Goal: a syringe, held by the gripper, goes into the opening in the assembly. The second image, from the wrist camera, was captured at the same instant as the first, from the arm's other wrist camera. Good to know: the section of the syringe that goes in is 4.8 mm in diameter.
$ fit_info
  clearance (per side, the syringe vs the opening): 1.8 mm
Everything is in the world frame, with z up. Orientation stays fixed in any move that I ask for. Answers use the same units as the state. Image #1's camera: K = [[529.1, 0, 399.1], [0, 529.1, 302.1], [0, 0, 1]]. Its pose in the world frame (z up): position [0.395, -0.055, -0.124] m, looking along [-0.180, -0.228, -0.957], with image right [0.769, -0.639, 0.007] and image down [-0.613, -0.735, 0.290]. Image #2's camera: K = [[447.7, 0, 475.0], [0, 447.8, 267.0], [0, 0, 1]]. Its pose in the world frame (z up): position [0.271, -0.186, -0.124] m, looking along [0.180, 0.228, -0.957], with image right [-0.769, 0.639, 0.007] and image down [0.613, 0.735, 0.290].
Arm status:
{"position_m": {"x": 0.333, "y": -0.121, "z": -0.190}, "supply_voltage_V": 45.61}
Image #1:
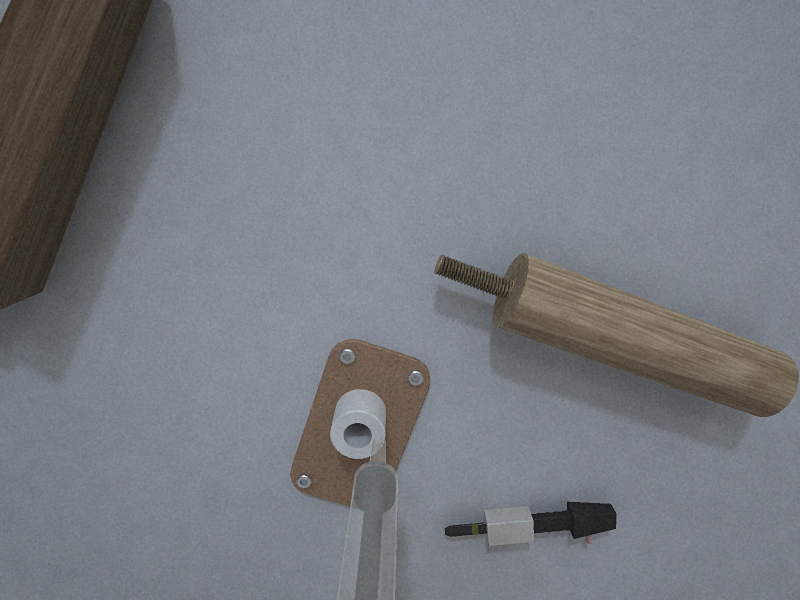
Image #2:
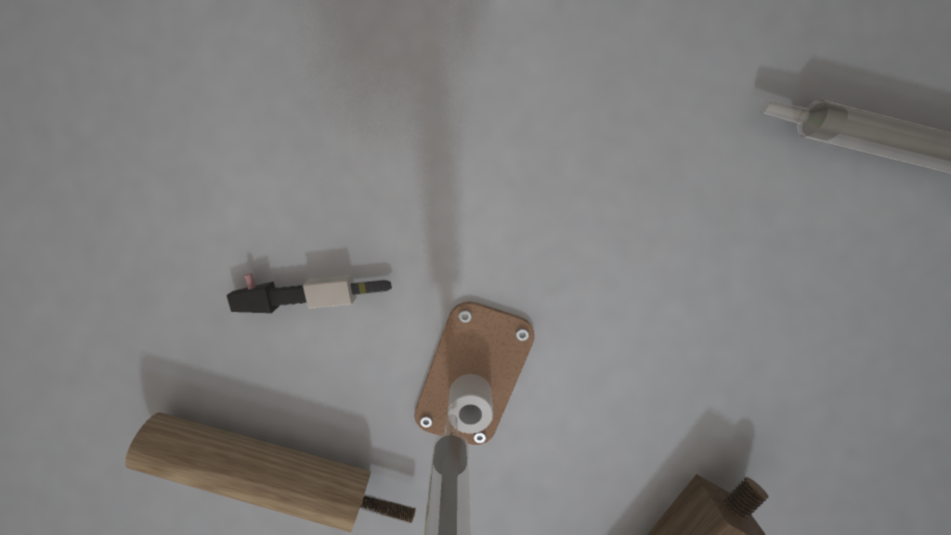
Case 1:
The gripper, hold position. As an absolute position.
{"x": 0.333, "y": -0.121, "z": -0.190}
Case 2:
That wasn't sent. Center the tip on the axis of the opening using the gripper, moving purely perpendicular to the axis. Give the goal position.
{"x": 0.328, "y": -0.117, "z": -0.190}
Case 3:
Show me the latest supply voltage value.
45.61 V
